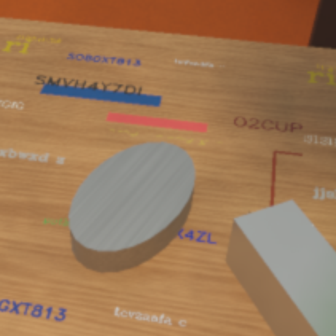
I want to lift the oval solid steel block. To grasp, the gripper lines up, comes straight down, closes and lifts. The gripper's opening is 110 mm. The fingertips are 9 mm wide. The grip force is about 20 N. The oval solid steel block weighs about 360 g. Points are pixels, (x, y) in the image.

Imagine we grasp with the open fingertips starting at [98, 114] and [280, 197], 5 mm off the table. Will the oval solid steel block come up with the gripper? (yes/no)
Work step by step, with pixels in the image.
Way in: clear.
Between the pads: nothing. They close 3 mm to the side of it.
Answer: no
